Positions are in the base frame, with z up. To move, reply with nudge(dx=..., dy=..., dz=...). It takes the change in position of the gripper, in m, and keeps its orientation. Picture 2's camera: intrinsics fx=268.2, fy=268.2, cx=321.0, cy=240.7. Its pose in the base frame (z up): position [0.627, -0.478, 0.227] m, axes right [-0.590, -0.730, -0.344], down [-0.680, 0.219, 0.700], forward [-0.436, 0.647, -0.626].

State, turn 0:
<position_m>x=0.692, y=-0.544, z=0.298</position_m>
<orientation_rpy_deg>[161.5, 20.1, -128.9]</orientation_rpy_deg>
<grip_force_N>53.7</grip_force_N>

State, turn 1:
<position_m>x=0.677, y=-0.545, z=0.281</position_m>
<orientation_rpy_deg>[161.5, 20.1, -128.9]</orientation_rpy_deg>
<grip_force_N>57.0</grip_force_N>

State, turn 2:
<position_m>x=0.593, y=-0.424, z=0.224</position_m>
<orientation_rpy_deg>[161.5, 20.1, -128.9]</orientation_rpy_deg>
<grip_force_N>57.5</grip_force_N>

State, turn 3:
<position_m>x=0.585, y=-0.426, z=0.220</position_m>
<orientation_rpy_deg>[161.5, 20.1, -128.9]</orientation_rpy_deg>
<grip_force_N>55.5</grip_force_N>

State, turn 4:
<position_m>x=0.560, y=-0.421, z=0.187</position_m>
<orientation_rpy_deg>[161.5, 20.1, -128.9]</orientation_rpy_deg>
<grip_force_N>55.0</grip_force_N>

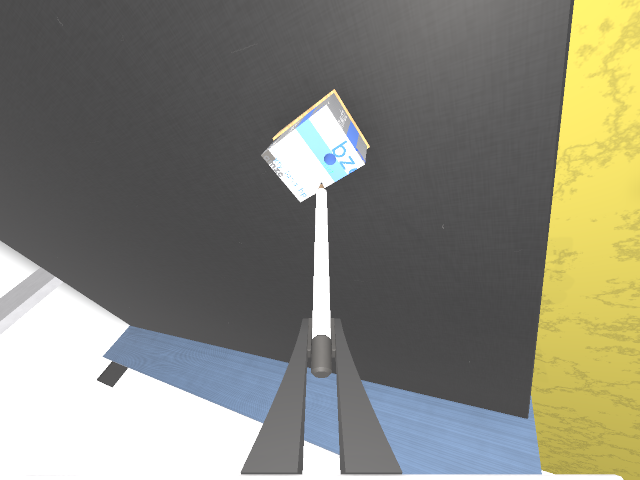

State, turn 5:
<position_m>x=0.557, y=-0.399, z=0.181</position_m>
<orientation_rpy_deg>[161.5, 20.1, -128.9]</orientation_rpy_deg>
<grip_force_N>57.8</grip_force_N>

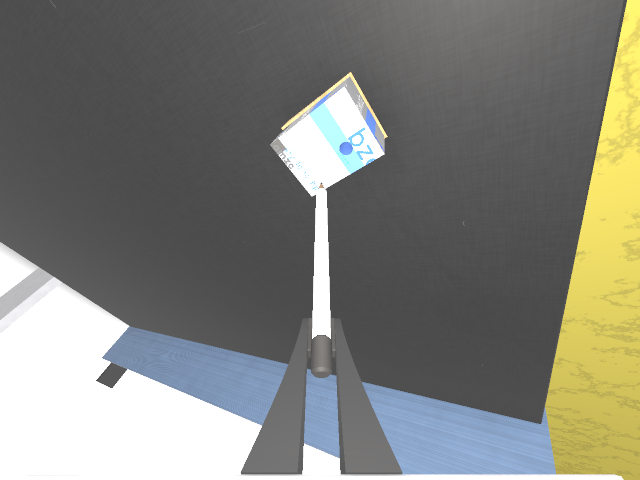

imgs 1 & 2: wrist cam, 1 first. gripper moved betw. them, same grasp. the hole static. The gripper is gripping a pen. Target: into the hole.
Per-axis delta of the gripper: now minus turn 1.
x=-0.120, y=0.146, z=-0.100
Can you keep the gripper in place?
nudge(dx=0.000, dy=0.000, dz=0.000)
